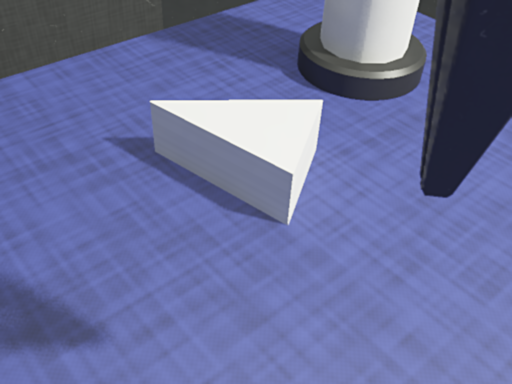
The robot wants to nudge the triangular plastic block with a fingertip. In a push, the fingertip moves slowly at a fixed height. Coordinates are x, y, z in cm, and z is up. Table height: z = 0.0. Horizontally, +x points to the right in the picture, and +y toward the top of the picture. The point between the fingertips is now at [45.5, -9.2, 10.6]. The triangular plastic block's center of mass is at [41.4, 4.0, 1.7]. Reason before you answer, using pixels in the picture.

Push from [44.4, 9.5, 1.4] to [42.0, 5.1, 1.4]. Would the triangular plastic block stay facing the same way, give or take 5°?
Center of mass: [252, 148]
Path: [302, 99] to [264, 141]
The line of the push goes through the center of mass.
The fingertip meets that side 33° from head-on, so it slides along it, and the force ends up left of the center of mass.
That turns it clockwise.
Answer: No
